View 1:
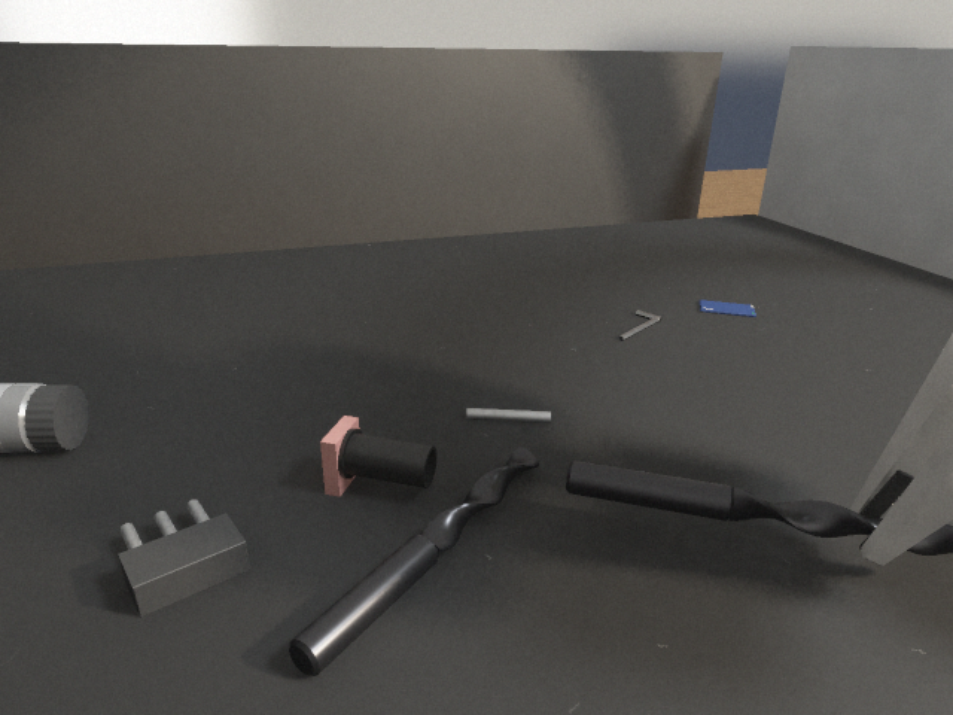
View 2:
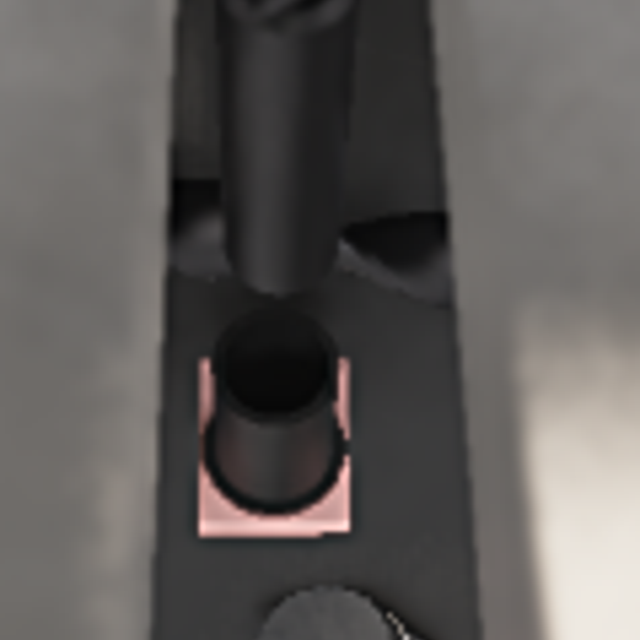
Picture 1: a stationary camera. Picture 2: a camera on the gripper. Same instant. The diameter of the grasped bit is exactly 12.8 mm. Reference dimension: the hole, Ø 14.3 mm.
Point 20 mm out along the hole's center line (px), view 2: x=276, y=310
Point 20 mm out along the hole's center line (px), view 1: x=477, y=475
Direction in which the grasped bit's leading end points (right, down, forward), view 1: [-0.96, -0.13, 0.23]
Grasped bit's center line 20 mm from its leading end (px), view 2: x=283, y=166
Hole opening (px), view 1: x=430, y=467
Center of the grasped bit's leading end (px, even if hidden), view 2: x=281, y=245
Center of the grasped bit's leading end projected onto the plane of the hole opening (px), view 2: x=277, y=414
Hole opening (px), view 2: x=275, y=366
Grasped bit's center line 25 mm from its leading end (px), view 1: x=634, y=487
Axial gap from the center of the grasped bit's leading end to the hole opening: 56.2 mm
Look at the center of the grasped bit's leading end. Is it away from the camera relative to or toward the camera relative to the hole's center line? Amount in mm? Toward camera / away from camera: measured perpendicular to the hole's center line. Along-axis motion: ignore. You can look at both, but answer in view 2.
7.0 mm toward
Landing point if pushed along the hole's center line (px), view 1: x=430, y=452
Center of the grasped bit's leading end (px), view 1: x=568, y=476
